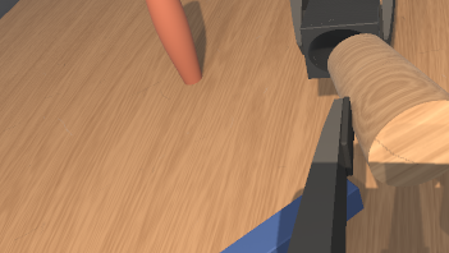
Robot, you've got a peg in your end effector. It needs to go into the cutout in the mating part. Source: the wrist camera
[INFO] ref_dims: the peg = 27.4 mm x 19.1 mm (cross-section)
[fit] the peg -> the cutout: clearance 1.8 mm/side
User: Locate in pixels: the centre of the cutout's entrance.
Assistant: [341, 51]

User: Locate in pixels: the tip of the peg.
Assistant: [356, 57]

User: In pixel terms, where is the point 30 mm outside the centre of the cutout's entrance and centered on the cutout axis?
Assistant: [336, 86]

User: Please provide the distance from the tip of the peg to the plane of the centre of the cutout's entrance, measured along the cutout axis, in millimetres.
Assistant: 6 mm

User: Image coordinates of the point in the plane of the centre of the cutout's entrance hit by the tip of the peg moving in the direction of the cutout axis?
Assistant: [357, 51]

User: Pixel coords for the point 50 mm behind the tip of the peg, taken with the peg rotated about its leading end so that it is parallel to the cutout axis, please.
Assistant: [350, 124]

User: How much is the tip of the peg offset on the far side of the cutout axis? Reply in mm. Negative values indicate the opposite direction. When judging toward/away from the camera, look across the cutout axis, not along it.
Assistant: -1

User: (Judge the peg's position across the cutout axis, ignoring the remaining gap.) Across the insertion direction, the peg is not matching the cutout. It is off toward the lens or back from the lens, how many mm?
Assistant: Toward the lens, 1 mm.

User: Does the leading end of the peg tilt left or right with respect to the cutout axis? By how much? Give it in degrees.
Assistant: left, 8°

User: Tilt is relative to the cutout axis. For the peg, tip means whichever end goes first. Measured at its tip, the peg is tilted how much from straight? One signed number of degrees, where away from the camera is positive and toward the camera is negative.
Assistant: +19°

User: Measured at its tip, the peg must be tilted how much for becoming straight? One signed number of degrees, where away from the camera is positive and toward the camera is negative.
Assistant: -19°

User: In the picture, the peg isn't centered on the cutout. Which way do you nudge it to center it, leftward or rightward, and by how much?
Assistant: Leftward, 7 mm

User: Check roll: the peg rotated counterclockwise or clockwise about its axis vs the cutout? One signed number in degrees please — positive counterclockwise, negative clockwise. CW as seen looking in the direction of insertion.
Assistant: 22

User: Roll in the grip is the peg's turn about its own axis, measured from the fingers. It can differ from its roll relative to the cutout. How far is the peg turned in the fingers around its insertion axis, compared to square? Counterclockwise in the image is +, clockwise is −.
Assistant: 23°
